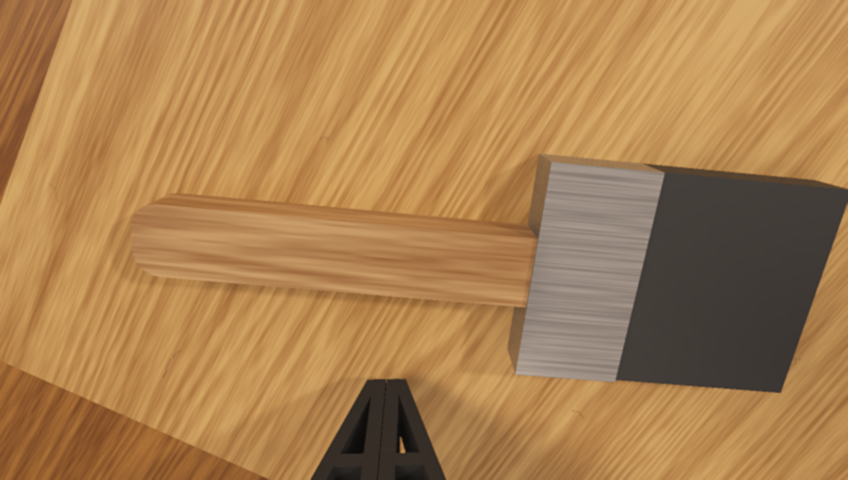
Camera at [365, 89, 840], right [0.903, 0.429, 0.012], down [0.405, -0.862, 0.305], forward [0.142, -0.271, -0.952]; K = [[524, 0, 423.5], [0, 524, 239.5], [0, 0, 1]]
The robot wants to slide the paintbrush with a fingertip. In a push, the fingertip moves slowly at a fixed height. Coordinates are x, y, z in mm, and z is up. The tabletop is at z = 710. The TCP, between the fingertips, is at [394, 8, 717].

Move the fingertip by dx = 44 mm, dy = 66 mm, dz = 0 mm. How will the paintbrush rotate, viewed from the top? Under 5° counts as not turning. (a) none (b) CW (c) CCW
c

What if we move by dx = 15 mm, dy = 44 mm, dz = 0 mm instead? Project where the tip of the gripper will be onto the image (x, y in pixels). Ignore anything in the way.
[510, 285]
